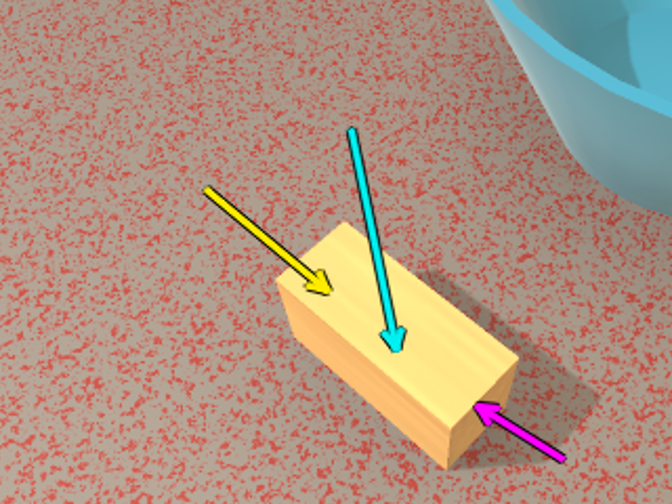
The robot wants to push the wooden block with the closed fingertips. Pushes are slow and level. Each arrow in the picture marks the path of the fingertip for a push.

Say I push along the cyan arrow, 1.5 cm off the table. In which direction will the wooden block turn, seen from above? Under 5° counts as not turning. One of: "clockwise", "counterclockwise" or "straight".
counterclockwise
